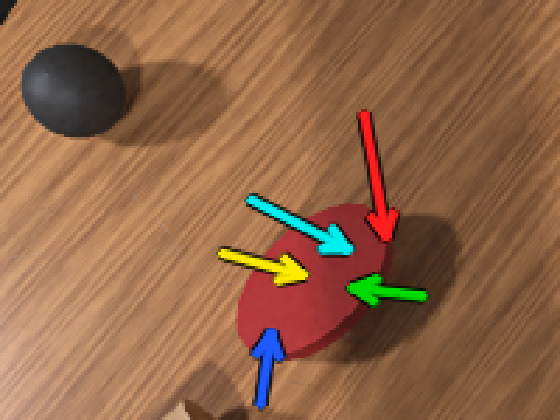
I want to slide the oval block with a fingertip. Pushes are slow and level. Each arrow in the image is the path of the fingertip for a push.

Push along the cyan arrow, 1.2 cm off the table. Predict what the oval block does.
It slides, and turns clockwise by about 40° (seen from above).
